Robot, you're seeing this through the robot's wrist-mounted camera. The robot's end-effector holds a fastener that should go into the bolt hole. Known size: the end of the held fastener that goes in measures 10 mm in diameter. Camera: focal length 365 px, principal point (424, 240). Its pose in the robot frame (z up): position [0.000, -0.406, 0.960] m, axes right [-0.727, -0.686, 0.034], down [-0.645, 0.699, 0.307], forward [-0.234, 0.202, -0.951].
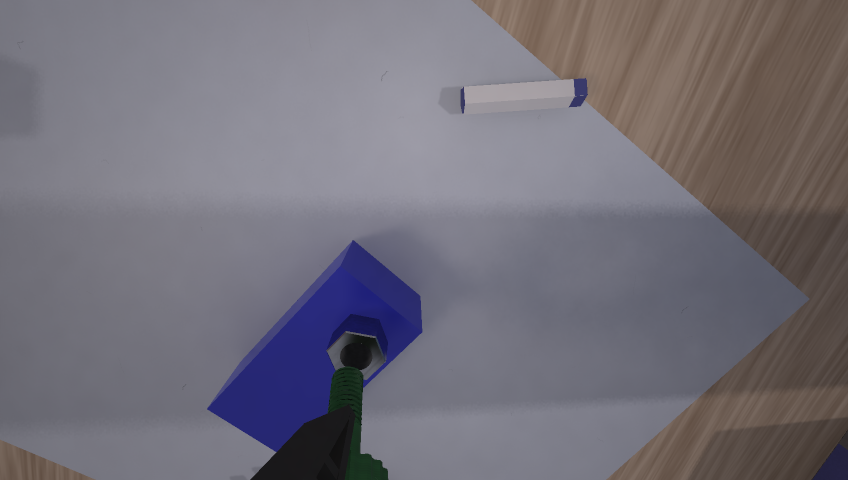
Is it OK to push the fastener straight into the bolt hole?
No. Swing the fastener's rear end 7° left and 9° closer to the camera, pivoting on its tip. Move the fastener 1.1 mm right and 4.1 mm closer to the camera. Then guide it straight in.

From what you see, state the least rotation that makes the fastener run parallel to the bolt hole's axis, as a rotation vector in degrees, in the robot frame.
[5, 11, 0]

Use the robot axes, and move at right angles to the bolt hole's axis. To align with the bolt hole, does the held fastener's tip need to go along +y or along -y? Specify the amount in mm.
-y, 4.1 mm

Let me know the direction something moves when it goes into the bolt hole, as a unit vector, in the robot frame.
[0.00, 0.00, -1.00]

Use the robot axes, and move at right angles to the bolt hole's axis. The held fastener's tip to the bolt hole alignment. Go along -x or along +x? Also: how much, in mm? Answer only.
+x, 1.0 mm
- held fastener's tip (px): (347, 376)
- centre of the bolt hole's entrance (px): (356, 356)
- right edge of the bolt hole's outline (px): (372, 360)
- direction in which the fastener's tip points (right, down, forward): [-0.11, -0.48, 0.87]
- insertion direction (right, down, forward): [-0.03, -0.31, 0.95]
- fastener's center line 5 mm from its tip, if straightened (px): (345, 387)
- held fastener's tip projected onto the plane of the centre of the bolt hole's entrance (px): (350, 366)
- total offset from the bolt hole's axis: 4.2 mm
